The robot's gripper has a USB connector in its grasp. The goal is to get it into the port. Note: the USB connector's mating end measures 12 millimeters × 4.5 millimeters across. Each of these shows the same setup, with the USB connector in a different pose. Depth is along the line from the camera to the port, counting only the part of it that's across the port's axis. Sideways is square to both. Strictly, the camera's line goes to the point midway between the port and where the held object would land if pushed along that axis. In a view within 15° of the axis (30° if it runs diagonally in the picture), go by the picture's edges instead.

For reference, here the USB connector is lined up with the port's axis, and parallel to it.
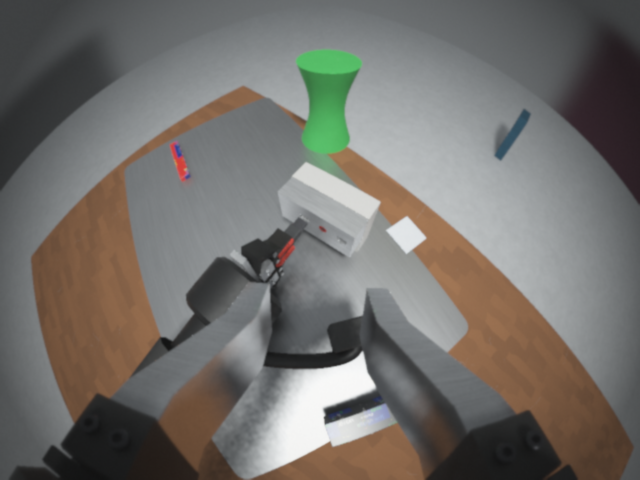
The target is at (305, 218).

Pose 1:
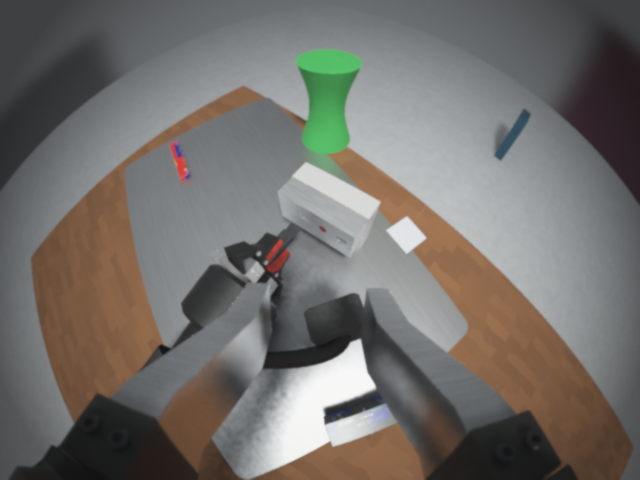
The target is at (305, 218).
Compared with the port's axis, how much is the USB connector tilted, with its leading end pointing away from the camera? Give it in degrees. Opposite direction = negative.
-1

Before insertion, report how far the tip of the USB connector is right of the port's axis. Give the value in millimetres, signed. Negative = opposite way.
-2

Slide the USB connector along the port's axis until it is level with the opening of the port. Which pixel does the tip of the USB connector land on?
(303, 218)

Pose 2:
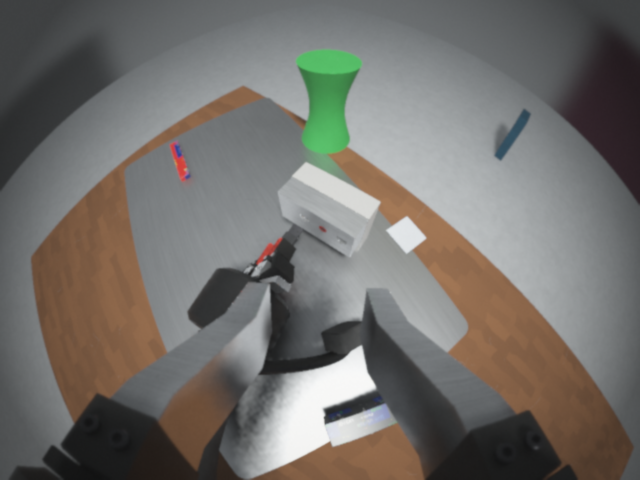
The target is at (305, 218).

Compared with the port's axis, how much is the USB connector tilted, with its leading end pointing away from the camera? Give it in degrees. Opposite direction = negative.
-2

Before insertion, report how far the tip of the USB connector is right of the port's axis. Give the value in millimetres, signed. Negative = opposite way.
1

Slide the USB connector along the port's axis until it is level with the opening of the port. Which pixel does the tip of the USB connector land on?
(305, 219)

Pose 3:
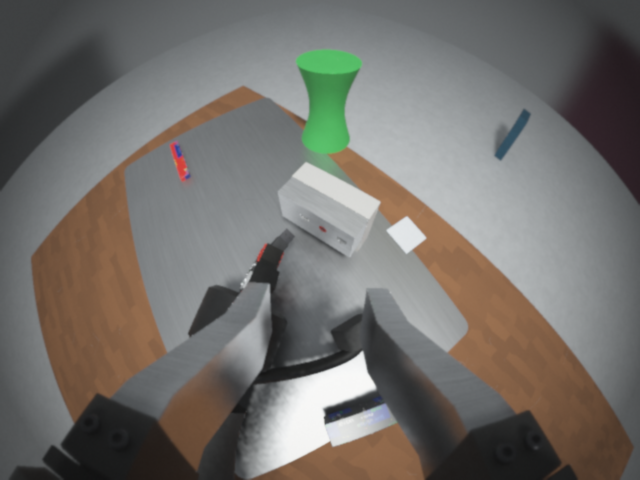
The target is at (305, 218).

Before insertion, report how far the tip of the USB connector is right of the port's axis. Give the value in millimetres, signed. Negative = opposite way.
-2

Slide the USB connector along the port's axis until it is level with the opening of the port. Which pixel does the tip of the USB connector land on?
(303, 217)

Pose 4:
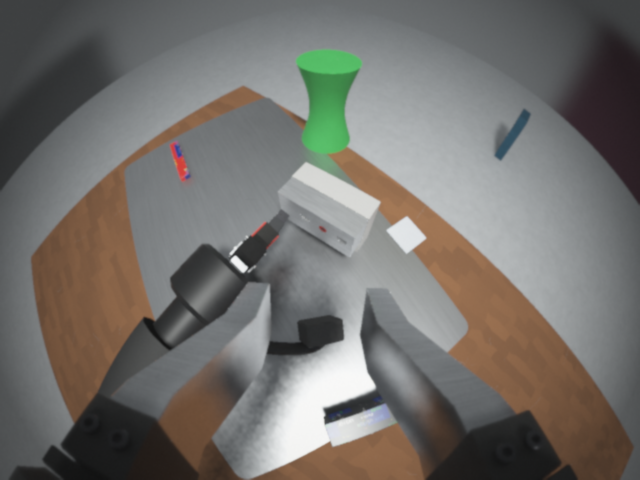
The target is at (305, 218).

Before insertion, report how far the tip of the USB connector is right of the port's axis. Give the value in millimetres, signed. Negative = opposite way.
-20

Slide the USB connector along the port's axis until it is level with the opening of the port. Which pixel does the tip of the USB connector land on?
(287, 209)
